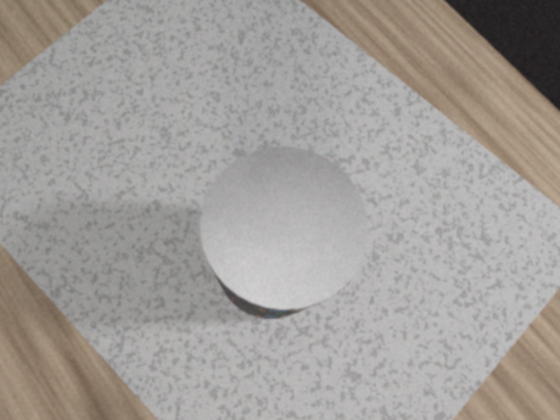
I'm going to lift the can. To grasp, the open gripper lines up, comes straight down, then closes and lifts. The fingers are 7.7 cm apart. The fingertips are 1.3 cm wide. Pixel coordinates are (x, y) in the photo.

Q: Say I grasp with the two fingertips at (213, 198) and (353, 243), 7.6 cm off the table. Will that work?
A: Yes.
